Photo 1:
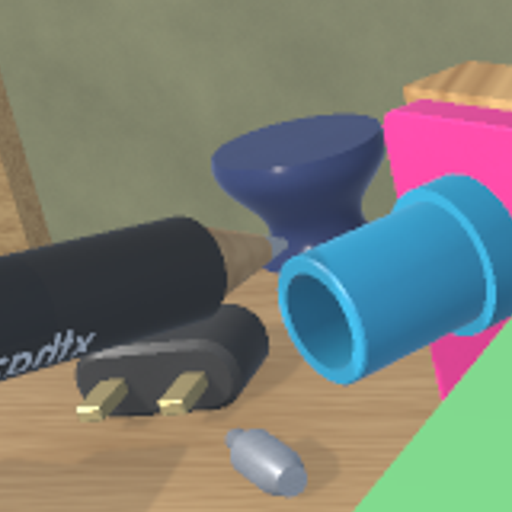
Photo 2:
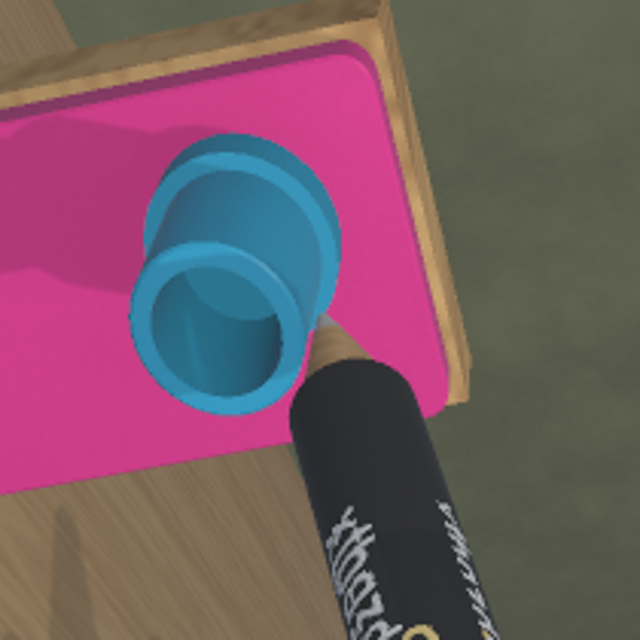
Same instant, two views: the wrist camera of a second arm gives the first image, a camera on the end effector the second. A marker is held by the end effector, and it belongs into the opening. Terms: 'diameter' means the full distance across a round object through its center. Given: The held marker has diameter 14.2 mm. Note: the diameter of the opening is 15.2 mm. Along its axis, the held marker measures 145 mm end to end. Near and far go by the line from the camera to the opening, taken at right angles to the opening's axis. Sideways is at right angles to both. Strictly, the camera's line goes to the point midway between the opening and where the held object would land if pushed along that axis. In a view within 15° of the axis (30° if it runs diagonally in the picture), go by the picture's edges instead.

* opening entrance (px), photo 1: (319, 322)
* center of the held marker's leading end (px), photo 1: (284, 243)
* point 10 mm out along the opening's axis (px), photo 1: (263, 349)
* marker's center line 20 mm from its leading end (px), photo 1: (179, 271)
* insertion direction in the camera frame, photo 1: [0.67, -0.38, 0.63]
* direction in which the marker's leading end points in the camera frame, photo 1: [0.51, -0.22, 0.83]
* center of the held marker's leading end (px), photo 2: (323, 318)
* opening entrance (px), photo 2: (217, 333)
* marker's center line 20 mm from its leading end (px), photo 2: (356, 425)
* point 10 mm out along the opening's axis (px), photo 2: (205, 370)
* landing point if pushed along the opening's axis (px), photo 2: (325, 310)
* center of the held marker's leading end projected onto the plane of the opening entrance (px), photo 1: (297, 237)
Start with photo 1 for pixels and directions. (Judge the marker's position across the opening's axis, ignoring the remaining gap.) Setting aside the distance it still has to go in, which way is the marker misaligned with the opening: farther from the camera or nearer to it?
Nearer
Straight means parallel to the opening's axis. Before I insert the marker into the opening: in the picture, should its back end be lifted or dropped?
Dropped
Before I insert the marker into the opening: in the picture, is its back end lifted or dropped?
Lifted
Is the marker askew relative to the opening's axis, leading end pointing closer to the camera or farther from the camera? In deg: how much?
16.7° farther
